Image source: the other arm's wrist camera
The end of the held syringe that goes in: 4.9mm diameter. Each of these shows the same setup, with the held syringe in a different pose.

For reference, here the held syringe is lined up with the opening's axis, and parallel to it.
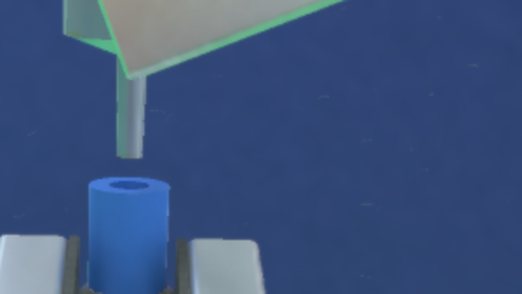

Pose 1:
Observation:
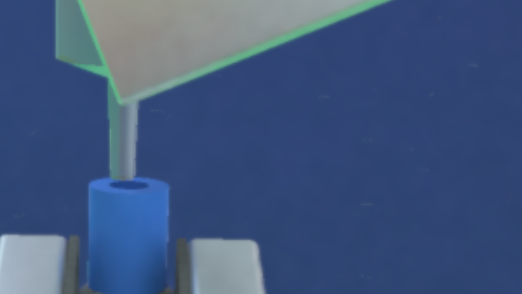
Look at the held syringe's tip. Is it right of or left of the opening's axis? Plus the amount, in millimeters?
1.2 mm left

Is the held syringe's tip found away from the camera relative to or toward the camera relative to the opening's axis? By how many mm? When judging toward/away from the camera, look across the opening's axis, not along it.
0.1 mm away

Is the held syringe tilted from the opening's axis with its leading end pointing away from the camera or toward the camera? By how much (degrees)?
1° away

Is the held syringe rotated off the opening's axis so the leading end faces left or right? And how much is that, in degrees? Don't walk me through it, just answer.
0°
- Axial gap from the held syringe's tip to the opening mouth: 1.2 mm

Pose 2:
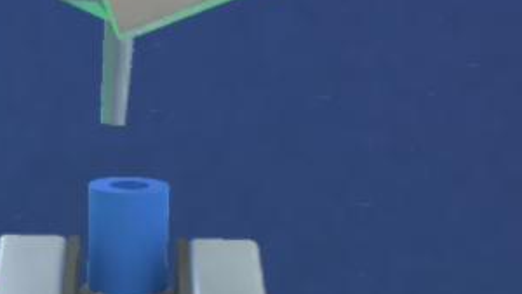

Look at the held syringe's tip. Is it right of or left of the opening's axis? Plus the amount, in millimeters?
2.9 mm left

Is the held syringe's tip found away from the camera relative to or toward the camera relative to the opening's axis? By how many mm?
1.7 mm away

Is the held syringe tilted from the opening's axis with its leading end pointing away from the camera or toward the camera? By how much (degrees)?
0°

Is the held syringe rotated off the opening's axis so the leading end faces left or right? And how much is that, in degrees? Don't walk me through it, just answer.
3° left
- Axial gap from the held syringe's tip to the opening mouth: 9.8 mm

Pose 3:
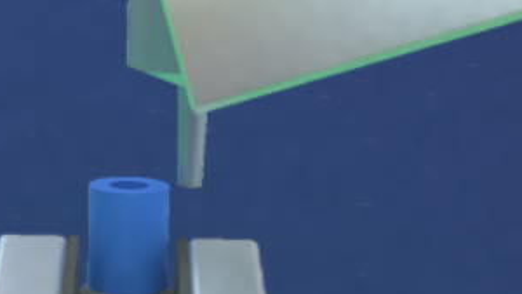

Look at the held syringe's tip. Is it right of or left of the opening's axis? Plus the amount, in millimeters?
9.9 mm right

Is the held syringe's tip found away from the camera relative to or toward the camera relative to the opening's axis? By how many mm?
0.7 mm away

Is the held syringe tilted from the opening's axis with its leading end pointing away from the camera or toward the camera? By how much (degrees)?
1° away

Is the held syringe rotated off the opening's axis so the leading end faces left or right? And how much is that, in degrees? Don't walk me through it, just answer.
0°
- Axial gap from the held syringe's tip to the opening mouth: 0.2 mm
